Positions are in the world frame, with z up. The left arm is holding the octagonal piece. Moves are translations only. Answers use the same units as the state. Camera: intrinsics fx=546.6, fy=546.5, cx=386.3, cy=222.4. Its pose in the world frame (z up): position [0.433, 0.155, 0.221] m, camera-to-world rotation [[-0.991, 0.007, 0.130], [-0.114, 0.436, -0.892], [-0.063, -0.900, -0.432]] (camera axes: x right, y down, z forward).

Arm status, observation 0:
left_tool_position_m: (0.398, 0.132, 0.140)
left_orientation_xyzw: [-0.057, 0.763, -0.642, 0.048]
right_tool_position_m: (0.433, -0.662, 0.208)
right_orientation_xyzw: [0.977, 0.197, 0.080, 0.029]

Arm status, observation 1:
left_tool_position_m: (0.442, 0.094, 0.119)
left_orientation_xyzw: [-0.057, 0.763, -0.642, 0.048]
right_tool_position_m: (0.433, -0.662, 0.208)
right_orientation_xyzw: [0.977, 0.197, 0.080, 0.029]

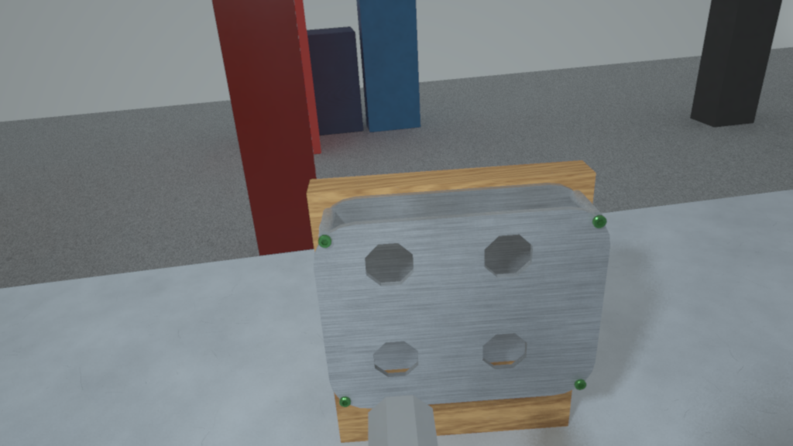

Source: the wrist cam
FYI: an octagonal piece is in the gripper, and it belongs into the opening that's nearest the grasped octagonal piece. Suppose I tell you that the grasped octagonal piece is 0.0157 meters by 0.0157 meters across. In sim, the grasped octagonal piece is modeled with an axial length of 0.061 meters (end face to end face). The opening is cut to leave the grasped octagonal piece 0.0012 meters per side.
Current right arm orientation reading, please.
[0.977, 0.197, 0.080, 0.029]
